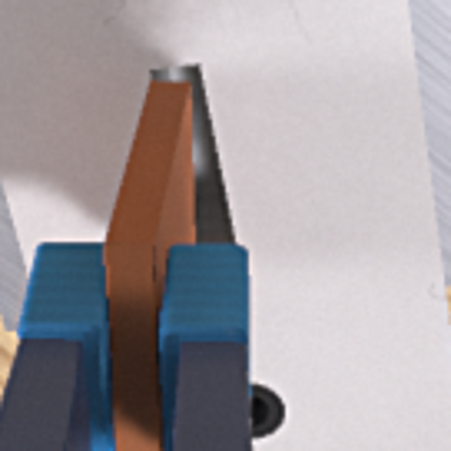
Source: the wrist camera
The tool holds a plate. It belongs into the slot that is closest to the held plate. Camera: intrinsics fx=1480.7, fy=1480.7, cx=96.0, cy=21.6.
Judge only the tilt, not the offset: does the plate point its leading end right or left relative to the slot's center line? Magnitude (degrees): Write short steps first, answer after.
Leading end at [174, 184]
30 mm back along its center line: [143, 323]
If it were straight, that would be at [158, 342]
The difference has a component of 16.6 px left
At about 9.44 px/mm, that's 16.6 / 9.44 = 1.8 mm
Its tail end leans asin(1.8 / 30) = 3° that way, so its leading end points right
Final answer: 3 degrees right
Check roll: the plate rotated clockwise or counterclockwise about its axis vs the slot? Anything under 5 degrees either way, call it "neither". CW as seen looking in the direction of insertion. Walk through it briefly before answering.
Across its leading end, its midline runs from [154, 183] to [193, 184]
Matched to the slot, that would run from [154, 186] to [193, 182]
So it's rolled about 9° clockwise
Final answer: clockwise
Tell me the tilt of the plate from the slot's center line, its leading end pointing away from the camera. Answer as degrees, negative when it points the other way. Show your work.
Leading end at [174, 184]
30 mm back along its center line: [143, 323]
If it were straight, that would be at [158, 342]
The difference has a component of 16.7 px closer to the camera
At about 7.39 px/mm, that's 16.7 / 7.39 = 2.3 mm
Its tail end leans asin(2.3 / 30) = 4° that way, so its leading end points farther from the camera
Final answer: 4
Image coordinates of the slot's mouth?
[196, 168]
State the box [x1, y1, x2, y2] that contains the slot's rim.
[149, 63, 240, 266]
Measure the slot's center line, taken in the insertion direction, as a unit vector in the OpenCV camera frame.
[0.10, -0.47, 0.88]
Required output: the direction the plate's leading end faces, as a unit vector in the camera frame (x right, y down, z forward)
[0.15, -0.39, 0.91]
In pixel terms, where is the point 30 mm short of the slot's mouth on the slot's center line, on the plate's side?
[185, 322]
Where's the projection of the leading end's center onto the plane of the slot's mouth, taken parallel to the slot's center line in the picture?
[175, 170]
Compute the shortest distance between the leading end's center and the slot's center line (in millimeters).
2.7
